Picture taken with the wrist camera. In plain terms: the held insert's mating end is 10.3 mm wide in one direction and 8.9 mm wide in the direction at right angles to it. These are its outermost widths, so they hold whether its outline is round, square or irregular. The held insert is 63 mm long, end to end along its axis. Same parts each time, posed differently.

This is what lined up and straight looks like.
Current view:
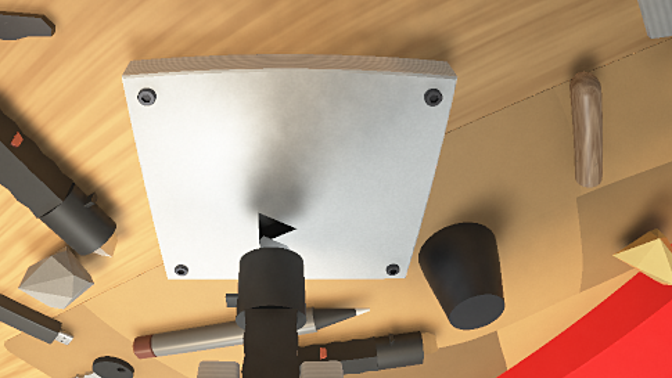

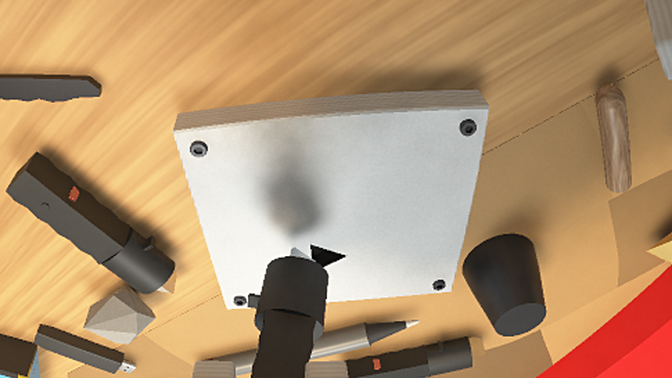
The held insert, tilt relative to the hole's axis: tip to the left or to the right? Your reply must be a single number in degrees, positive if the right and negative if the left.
8
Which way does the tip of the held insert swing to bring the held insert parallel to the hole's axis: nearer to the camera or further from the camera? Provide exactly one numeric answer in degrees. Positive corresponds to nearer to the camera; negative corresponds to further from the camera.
6
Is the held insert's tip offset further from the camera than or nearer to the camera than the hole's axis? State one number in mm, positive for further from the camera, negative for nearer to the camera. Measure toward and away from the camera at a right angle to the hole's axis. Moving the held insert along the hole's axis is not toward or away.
-8
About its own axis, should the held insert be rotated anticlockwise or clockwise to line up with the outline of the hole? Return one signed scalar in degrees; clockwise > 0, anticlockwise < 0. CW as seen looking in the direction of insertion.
-13
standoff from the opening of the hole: 7 mm
